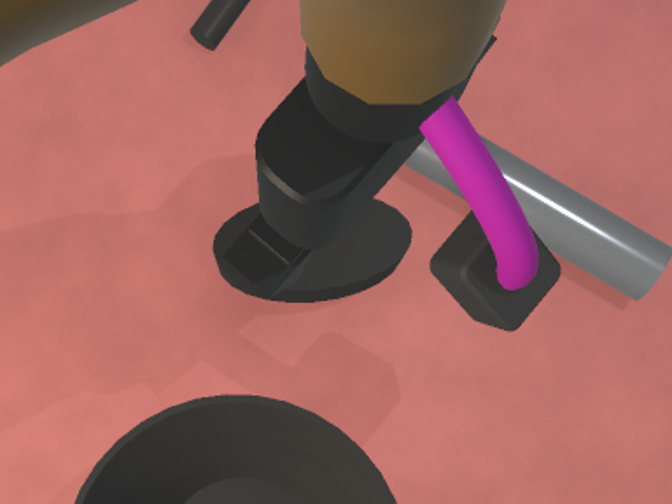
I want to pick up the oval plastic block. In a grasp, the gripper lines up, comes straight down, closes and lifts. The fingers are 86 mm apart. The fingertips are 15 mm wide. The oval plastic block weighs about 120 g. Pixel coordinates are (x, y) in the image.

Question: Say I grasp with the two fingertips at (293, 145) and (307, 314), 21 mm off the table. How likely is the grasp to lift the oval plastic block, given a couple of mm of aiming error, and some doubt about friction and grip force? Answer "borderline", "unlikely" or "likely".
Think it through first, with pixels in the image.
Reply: Way in: clear.
The fingers overlap it by 14 mm from their tips.
Width at the pads: 48 mm
Once gripped, the pads press on it head-on.
Weight: about 120 g
Center of mass: (311, 248), 5 mm horizontally from the middle of where it's gripped
The pads can hold that.
Answer: likely
